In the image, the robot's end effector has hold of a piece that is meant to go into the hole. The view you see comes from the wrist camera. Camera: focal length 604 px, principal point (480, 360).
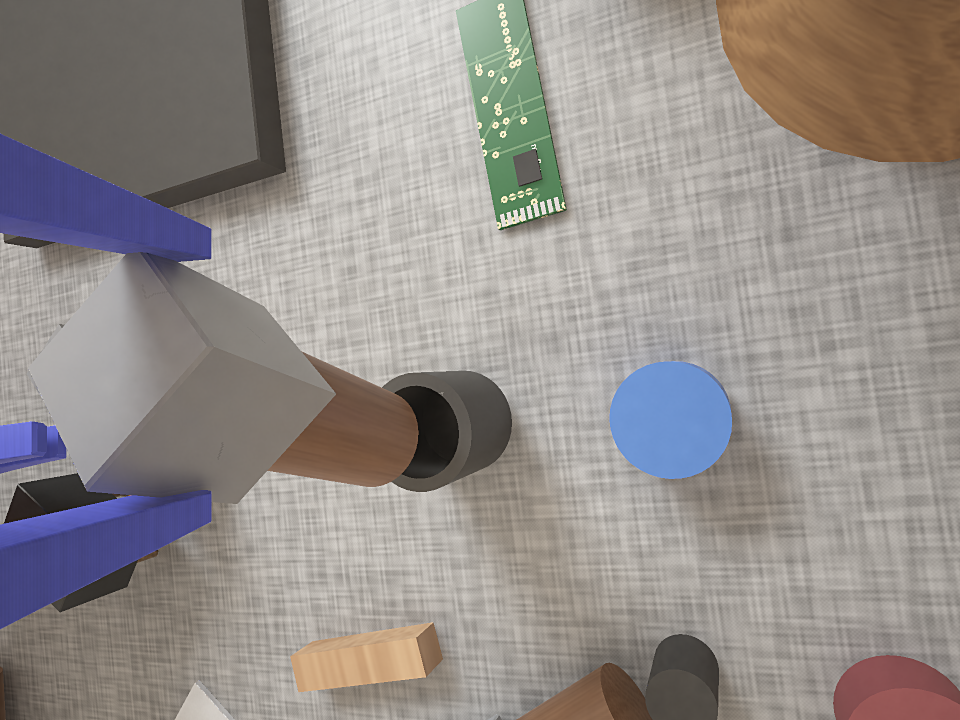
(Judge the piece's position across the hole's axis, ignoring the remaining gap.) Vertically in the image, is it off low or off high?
High
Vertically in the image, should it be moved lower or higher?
Lower
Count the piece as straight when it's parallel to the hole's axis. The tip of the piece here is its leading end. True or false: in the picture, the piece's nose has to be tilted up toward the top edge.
True
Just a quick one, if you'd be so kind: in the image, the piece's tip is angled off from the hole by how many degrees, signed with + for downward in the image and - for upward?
+15°
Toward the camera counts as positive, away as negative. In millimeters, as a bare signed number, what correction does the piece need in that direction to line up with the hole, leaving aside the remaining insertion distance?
4
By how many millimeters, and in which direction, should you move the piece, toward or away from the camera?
4 mm toward the camera
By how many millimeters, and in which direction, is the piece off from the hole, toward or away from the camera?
4 mm away from the camera
